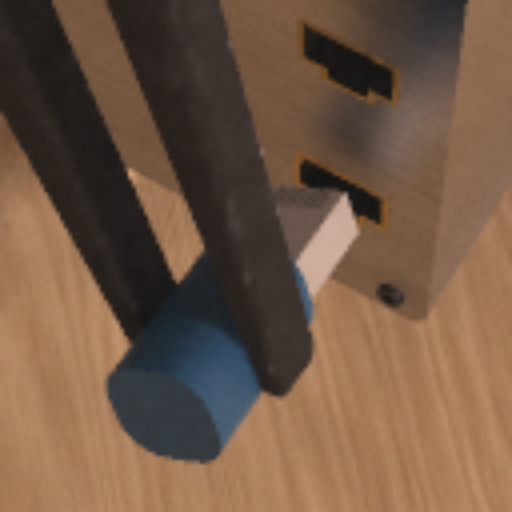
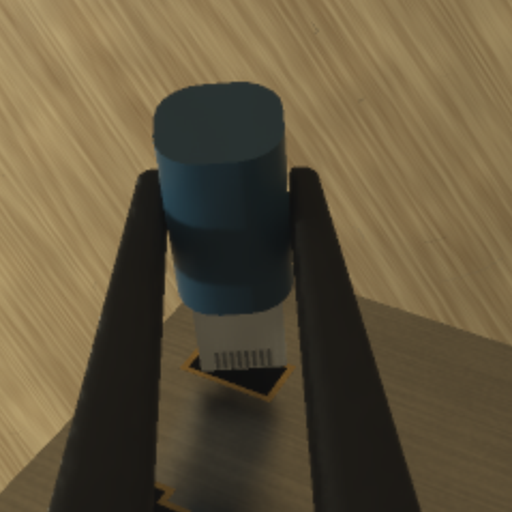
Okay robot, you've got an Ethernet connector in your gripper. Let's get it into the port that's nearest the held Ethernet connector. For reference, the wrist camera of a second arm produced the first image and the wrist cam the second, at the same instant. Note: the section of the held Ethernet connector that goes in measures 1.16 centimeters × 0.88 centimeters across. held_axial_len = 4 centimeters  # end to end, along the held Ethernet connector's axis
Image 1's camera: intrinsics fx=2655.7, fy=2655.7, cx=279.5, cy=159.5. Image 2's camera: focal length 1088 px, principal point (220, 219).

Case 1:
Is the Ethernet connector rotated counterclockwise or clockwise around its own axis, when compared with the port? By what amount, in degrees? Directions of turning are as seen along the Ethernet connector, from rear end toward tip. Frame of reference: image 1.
27 degrees counterclockwise

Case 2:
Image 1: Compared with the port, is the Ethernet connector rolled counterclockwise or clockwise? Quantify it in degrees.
27 degrees counterclockwise

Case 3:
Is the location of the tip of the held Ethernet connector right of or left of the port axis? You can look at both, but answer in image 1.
Left

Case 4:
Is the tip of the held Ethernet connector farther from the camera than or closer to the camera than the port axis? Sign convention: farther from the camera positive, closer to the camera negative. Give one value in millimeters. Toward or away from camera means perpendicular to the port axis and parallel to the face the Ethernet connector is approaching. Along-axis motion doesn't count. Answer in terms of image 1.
-1.4

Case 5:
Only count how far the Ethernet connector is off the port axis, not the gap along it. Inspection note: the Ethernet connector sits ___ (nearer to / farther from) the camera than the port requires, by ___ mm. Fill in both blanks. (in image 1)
Nearer to, 1.4 mm

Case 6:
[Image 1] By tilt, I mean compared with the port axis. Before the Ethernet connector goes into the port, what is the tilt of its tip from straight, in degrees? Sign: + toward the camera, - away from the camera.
-15°

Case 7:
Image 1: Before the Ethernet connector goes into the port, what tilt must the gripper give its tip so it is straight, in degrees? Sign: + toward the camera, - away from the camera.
+15°
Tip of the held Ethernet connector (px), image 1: (314, 206)
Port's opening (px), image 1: (341, 190)
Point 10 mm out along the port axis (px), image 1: (301, 249)
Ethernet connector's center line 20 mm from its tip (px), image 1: (241, 307)
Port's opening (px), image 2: (238, 367)
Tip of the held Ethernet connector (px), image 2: (243, 350)
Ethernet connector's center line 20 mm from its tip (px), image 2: (232, 247)
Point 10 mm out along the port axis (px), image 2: (243, 309)
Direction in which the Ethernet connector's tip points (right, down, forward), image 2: [0.09, 0.73, 0.68]
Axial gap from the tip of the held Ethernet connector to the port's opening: 4.7 mm
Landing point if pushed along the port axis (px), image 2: (240, 377)
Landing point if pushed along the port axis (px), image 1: (333, 179)

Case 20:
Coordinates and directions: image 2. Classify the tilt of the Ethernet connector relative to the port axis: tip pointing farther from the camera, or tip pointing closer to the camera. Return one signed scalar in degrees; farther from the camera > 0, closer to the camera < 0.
13

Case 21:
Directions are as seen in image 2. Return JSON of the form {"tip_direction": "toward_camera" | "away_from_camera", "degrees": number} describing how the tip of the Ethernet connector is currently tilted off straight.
{"tip_direction": "away_from_camera", "degrees": 13}

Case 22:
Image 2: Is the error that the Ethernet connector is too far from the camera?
No
